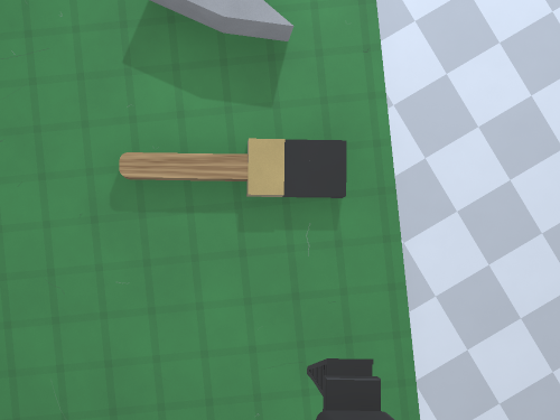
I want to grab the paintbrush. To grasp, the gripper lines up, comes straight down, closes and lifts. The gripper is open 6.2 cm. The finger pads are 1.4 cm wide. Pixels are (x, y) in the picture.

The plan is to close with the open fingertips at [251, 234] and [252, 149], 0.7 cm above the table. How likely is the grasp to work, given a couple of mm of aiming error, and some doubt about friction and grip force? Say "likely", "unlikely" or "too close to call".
unlikely
